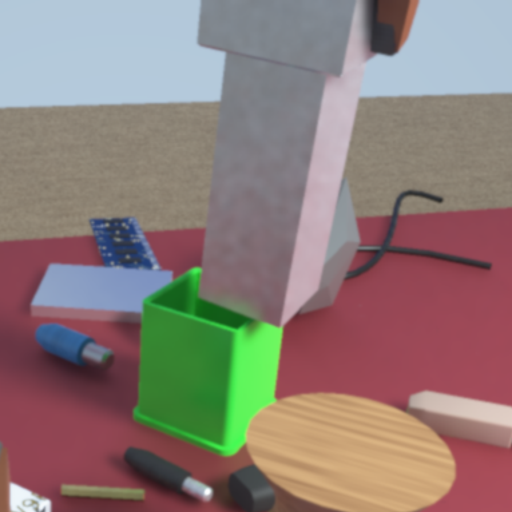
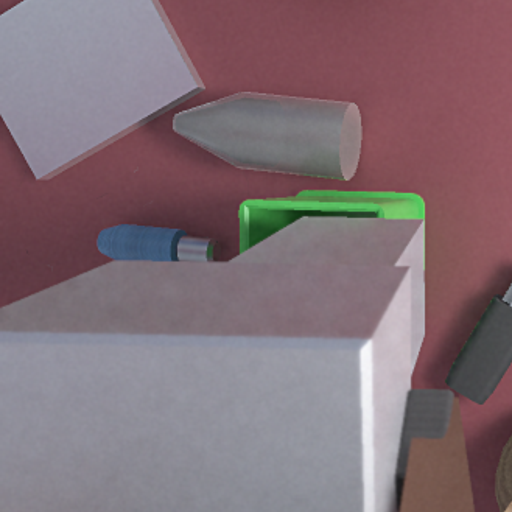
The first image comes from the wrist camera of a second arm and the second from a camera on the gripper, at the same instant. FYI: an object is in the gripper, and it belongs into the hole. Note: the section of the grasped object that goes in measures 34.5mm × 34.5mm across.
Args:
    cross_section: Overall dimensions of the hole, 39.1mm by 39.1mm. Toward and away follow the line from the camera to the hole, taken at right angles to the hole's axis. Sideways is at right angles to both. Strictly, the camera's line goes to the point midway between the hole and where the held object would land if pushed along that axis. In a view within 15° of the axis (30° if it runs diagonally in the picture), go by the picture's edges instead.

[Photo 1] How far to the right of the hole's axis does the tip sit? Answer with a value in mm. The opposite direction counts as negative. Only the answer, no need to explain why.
16.8

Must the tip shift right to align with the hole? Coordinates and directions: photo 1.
No

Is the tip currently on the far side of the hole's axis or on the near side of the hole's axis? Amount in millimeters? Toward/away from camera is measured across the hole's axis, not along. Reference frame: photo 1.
Near side, 6.6 mm

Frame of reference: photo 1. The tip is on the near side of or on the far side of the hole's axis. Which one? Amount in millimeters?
Near side, 6.6 mm

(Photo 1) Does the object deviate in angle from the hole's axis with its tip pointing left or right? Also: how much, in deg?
Left, 2°

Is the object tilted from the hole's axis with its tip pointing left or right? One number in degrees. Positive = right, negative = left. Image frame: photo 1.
-2

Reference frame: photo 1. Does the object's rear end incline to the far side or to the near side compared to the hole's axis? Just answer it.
Near side

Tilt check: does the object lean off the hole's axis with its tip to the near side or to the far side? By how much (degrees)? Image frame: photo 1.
Far side, 7°

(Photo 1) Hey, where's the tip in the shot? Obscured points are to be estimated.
[259, 293]

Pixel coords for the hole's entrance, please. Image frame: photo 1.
[215, 297]

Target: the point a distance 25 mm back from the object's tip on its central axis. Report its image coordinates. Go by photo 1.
[268, 236]

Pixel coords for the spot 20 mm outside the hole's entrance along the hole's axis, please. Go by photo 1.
[219, 250]

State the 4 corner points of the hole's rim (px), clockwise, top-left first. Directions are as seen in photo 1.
[148, 301], [197, 270], [280, 293], [236, 328]

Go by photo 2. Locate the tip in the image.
[364, 276]

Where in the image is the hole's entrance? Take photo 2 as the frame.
[311, 275]

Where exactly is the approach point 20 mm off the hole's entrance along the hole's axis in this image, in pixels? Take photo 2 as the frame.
[287, 284]

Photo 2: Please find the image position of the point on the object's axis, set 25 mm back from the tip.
[348, 298]

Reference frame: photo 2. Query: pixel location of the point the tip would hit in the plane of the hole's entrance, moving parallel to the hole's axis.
[370, 274]

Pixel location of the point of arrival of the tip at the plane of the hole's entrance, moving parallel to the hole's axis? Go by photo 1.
[257, 308]

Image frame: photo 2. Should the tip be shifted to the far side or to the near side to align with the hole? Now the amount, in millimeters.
Far side, 16.9 mm

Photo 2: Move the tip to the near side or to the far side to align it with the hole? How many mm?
Far side, 16.9 mm
